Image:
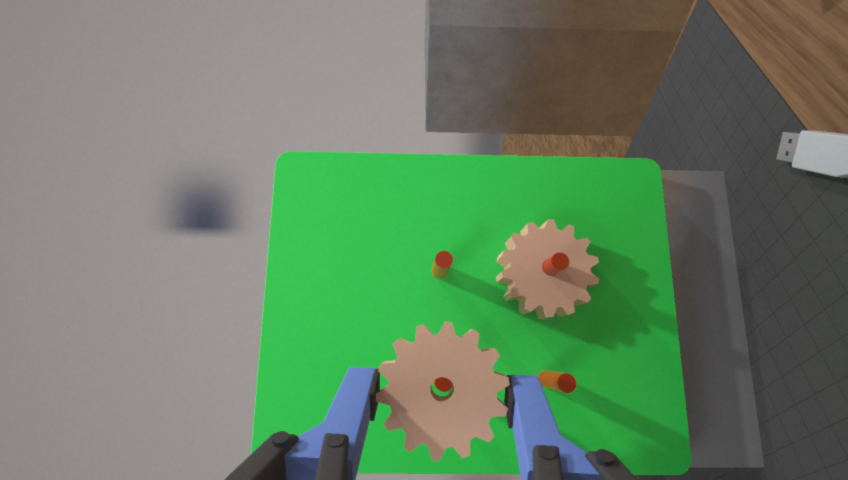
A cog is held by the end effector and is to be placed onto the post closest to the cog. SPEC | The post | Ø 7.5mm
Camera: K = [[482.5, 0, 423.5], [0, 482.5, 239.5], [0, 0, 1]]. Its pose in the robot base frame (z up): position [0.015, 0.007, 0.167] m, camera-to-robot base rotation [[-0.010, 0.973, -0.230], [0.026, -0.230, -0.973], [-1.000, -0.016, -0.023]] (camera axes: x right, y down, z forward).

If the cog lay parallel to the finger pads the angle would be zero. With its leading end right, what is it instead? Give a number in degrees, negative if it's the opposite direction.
0

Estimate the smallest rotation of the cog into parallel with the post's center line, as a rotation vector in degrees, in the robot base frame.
[-4, 0, 2]

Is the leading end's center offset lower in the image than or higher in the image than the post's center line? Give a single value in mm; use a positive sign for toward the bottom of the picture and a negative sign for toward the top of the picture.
0.0

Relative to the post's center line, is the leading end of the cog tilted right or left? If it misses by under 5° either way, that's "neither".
neither

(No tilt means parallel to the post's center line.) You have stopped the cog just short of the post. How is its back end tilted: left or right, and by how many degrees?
Left, 4°
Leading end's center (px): [442, 384]
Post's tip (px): [443, 381]
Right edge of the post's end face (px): [453, 381]
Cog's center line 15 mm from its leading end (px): [442, 389]
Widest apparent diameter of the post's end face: 20 px
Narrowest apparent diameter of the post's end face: 19 px
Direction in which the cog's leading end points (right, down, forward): [0.04, 0.19, 0.98]

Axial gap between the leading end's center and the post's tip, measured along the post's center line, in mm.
Hard to tell when looking along the axis: probably 3 to 24 mm. A look from the side would settle it.
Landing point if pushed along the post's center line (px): [439, 382]
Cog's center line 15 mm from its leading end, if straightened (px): [445, 387]
